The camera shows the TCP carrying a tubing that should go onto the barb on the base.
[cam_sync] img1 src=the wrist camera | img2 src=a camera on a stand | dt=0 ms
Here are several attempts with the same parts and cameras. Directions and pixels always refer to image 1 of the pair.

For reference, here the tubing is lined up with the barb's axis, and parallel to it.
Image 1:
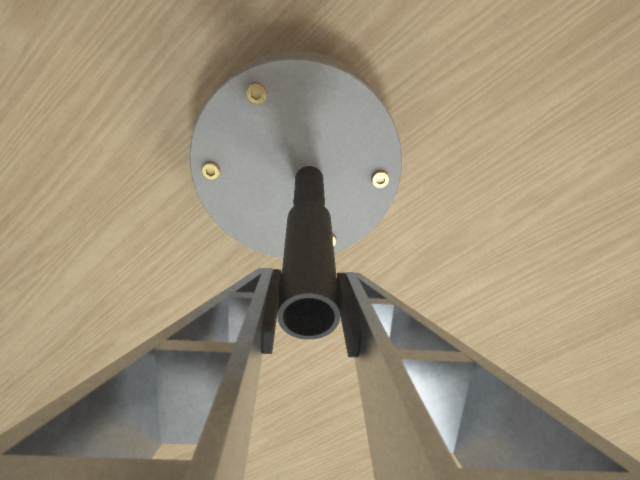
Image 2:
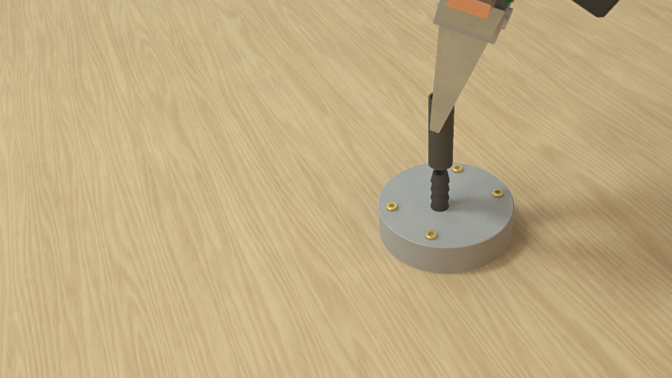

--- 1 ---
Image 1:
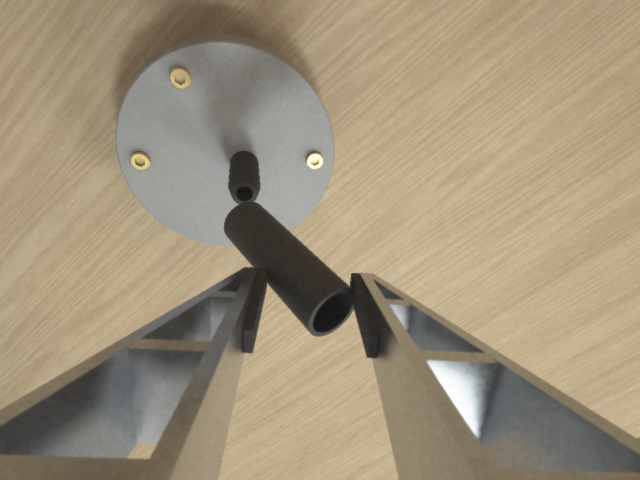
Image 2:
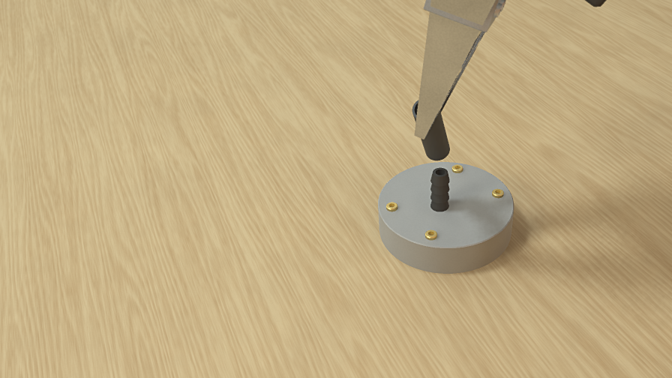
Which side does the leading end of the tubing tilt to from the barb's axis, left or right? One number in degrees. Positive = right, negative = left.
-27
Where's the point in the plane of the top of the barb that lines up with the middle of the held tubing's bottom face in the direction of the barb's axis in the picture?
(244, 198)
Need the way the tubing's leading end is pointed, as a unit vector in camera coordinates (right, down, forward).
[-0.58, -0.50, 0.64]

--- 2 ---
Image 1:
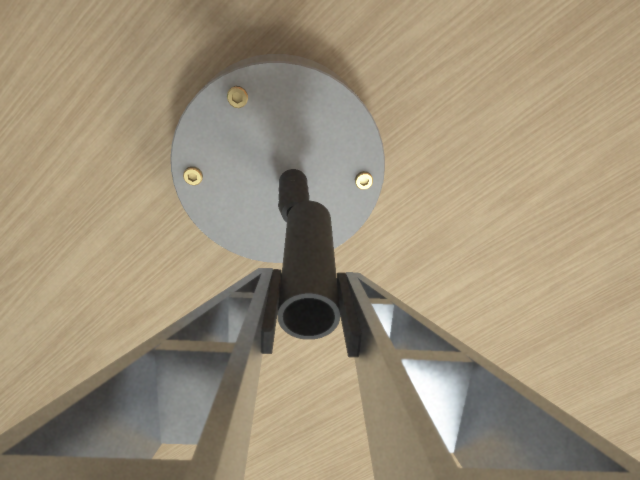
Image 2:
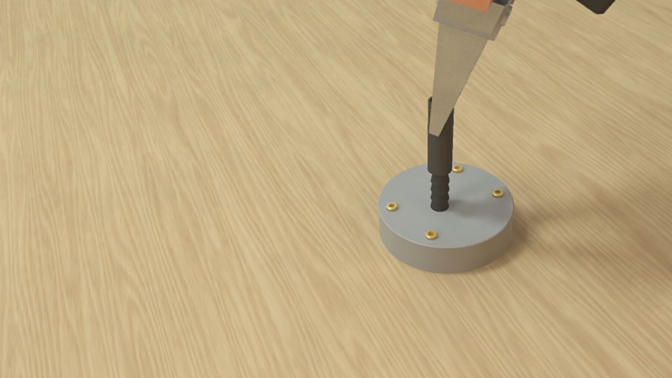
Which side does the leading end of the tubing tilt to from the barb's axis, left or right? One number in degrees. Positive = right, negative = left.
3
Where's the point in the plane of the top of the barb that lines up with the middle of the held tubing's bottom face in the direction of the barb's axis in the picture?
(308, 211)
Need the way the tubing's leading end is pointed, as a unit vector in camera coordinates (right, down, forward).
[-0.01, -0.54, 0.84]

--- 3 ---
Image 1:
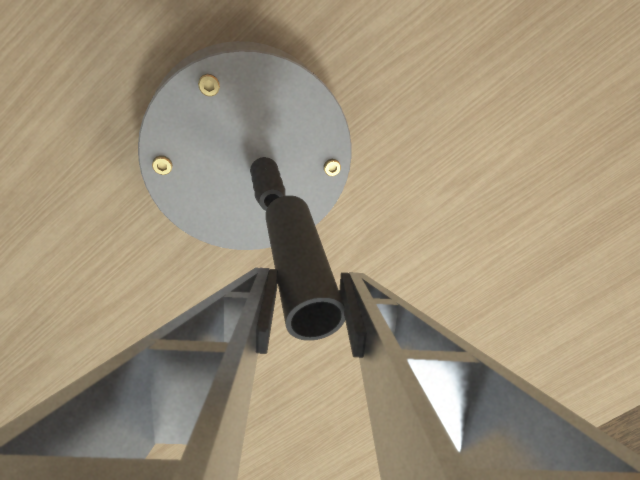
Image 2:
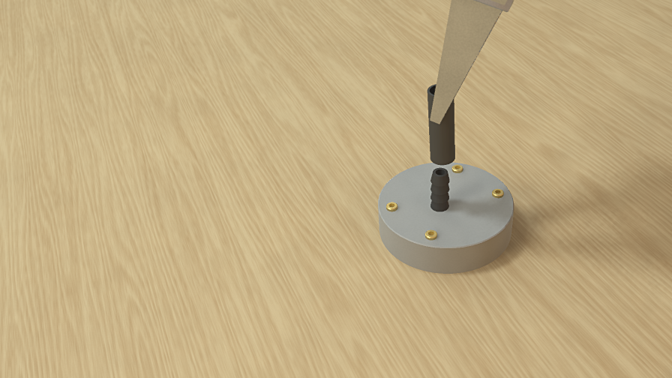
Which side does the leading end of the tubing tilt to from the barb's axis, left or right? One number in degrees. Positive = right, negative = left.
1
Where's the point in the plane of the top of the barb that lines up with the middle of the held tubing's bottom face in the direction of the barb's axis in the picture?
(281, 195)
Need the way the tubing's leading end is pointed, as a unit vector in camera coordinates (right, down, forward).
[-0.20, -0.59, 0.78]

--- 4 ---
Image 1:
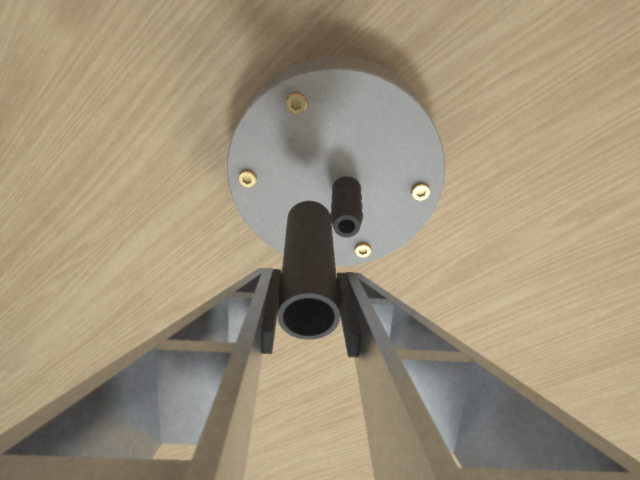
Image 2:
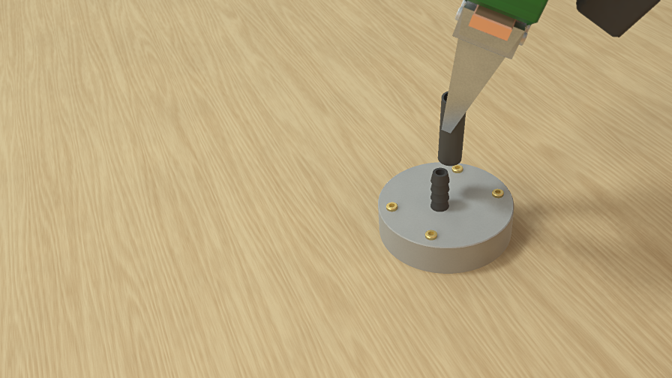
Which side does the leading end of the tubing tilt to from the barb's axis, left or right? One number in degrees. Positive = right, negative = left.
-4
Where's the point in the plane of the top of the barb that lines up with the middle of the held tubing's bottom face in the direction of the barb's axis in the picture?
(309, 217)
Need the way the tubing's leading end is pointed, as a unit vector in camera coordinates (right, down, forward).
[-0.01, -0.54, 0.84]

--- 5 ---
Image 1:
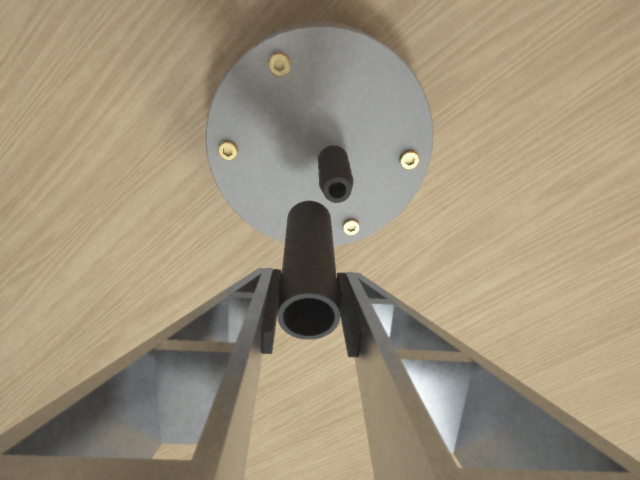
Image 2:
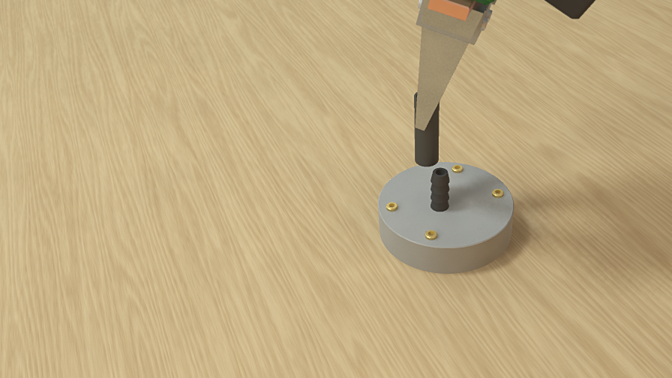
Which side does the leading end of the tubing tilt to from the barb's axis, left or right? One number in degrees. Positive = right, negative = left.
0
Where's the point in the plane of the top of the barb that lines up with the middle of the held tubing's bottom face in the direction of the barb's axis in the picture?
(309, 218)
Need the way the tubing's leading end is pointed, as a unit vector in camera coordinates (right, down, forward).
[-0.01, -0.54, 0.84]
